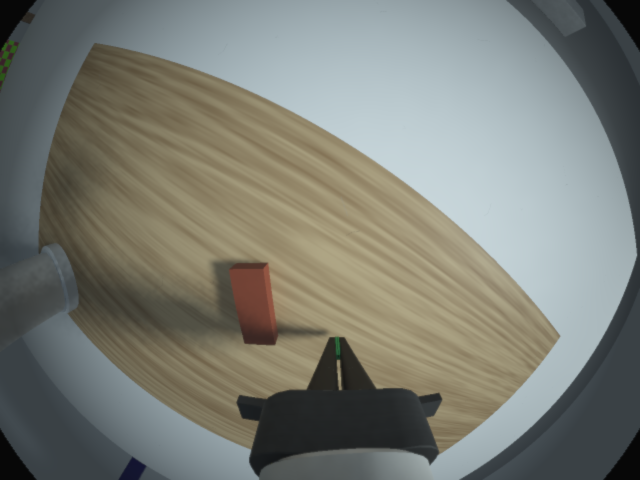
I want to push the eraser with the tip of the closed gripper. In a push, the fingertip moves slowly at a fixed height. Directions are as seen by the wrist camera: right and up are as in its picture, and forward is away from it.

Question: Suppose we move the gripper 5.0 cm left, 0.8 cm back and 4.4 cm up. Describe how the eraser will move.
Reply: It slides, and turns counterclockwise by about 20° (seen from above).
